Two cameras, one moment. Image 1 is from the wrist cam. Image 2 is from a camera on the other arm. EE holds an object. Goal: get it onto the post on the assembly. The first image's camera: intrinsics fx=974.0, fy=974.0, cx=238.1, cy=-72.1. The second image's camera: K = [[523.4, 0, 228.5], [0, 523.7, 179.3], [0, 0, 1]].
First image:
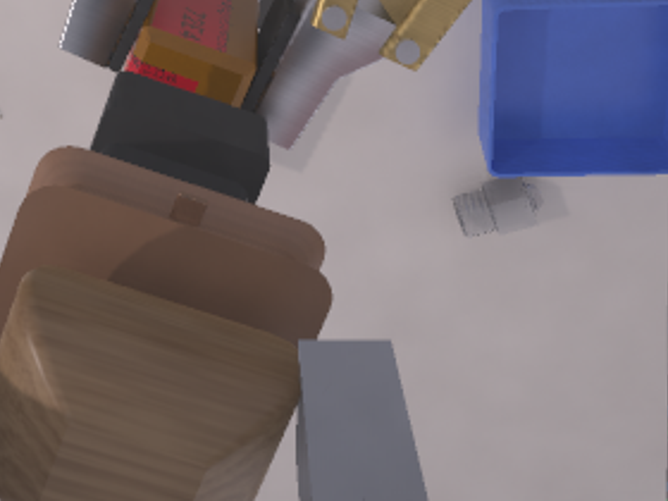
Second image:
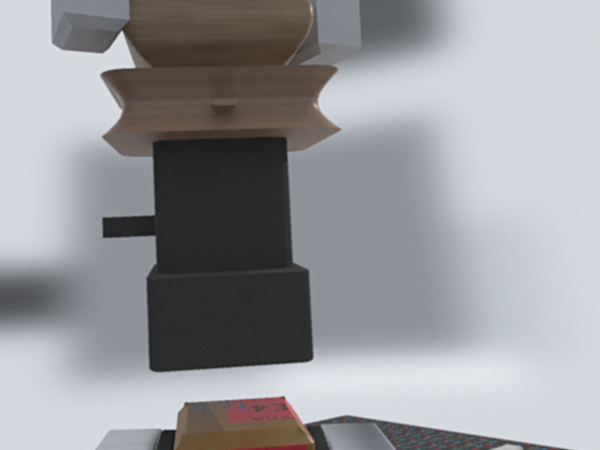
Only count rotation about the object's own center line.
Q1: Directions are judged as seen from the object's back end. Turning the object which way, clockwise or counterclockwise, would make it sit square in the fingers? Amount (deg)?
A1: 20° counterclockwise
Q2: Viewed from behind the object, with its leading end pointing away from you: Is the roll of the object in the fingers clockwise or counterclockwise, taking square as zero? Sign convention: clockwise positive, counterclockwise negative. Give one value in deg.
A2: 20
